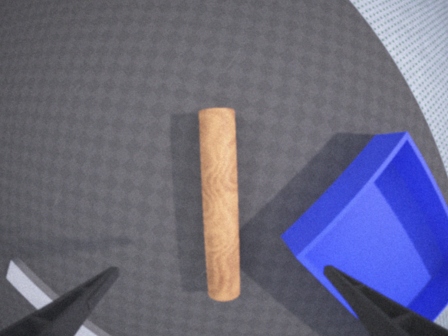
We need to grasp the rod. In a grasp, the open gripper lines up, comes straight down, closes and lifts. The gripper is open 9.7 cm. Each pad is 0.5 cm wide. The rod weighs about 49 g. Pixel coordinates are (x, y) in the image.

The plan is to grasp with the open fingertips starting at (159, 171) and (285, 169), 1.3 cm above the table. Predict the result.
It's held firmly, and lifts cleanly.
